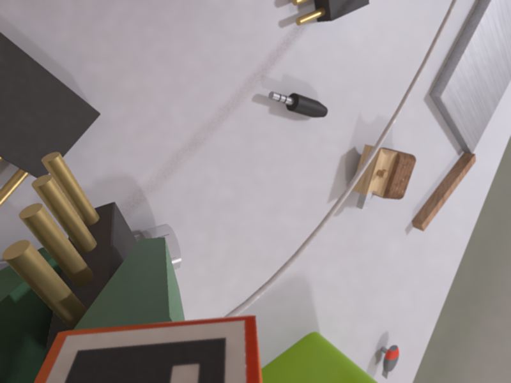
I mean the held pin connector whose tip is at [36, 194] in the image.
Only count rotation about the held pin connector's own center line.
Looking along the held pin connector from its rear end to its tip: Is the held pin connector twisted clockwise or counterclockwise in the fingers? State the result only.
Clockwise
